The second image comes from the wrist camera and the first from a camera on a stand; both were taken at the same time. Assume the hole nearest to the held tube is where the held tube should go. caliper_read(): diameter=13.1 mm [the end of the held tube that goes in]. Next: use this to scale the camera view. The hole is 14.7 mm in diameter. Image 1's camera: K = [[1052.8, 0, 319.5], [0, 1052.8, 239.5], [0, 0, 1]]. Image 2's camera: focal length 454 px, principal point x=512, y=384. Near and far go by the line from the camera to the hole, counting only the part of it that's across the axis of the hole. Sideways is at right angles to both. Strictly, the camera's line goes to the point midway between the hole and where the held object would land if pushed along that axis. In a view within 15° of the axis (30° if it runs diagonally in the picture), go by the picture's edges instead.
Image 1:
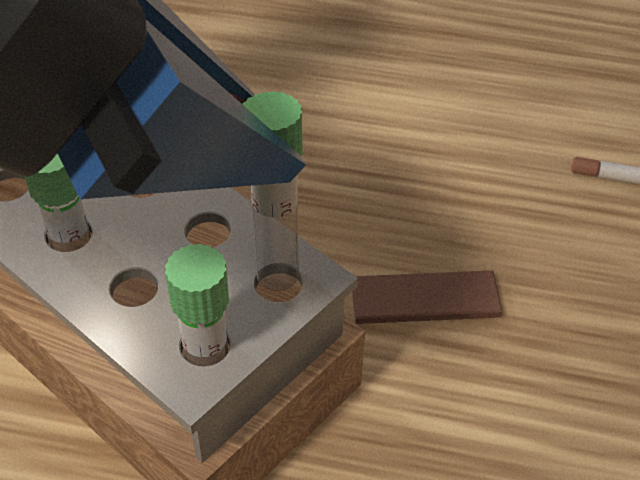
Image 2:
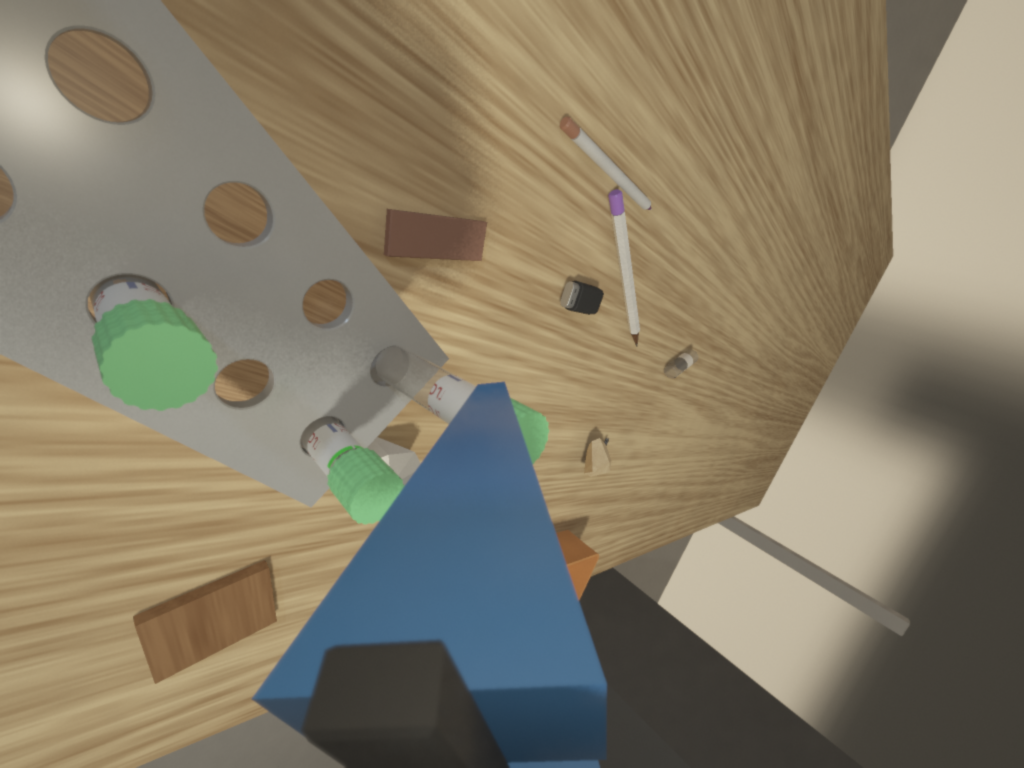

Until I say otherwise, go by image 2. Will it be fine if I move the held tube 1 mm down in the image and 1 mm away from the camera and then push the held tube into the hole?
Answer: Not yet. Swing the held tube's rear end 2.9° down in the image and 2.9° away from the camera, pivoting on its tip. Then make that move, and slide it straight in.
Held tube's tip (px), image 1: x=277, y=276
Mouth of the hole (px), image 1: x=278, y=282
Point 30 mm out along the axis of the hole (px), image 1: x=277, y=218
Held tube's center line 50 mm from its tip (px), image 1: x=272, y=155
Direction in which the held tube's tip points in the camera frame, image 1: [0.00, 0.69, 0.72]
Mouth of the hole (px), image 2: x=391, y=367
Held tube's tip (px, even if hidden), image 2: x=391, y=362
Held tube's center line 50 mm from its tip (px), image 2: x=485, y=418
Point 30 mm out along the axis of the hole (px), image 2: x=441, y=404
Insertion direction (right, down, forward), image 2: [-0.67, -0.39, 0.63]
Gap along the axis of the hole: 1 mm
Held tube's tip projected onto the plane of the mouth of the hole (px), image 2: x=391, y=362
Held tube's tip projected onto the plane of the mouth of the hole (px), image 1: x=278, y=277
